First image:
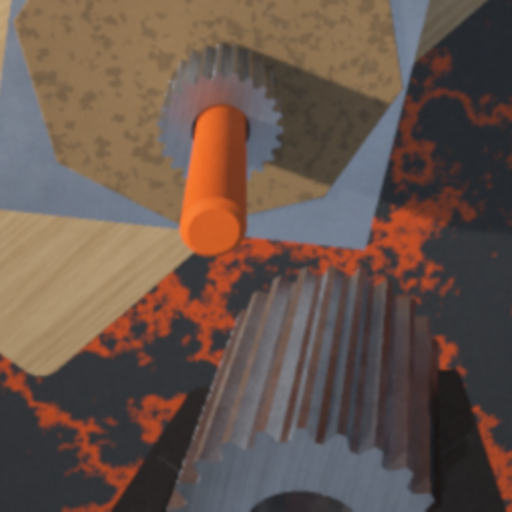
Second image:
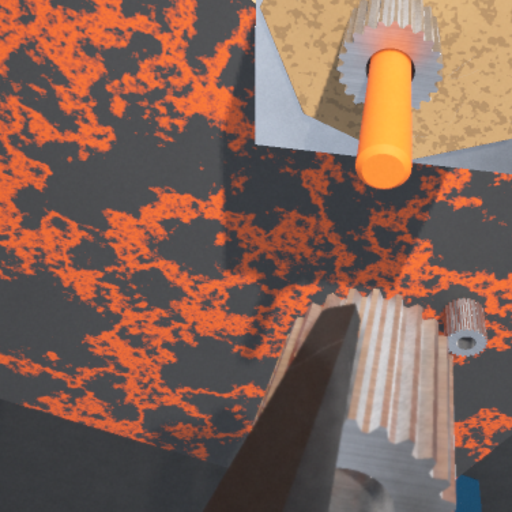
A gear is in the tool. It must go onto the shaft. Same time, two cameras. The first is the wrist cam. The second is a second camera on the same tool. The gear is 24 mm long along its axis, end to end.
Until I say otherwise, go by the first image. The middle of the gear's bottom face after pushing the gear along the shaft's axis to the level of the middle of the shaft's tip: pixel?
[313, 238]
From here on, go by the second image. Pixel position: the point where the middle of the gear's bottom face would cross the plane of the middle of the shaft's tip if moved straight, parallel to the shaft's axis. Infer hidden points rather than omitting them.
[377, 235]
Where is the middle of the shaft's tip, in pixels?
[383, 171]
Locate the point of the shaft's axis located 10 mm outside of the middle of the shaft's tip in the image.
[380, 206]
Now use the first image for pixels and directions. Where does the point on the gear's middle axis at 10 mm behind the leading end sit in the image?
[324, 420]
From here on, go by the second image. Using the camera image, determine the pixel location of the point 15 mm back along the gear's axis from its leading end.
[353, 443]
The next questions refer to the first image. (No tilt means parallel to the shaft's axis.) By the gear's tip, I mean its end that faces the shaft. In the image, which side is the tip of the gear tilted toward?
Right
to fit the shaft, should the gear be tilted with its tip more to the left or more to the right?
left
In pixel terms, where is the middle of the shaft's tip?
[213, 231]
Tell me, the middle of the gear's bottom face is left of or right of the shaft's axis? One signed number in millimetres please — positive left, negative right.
-15.8
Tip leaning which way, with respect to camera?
Toward the camera.
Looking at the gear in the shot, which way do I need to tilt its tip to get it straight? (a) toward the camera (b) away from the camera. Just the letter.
b
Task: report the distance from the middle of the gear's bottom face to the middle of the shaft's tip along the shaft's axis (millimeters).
28.1
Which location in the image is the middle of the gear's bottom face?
[334, 356]
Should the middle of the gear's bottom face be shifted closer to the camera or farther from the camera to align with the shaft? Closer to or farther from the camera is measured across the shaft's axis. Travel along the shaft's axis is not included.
closer
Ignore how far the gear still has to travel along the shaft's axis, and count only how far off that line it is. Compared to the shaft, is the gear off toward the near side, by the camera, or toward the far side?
Toward the far side, 3.2 mm.
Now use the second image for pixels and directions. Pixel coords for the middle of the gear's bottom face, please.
[368, 361]
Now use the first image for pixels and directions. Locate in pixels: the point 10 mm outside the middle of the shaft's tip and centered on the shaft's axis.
[211, 267]
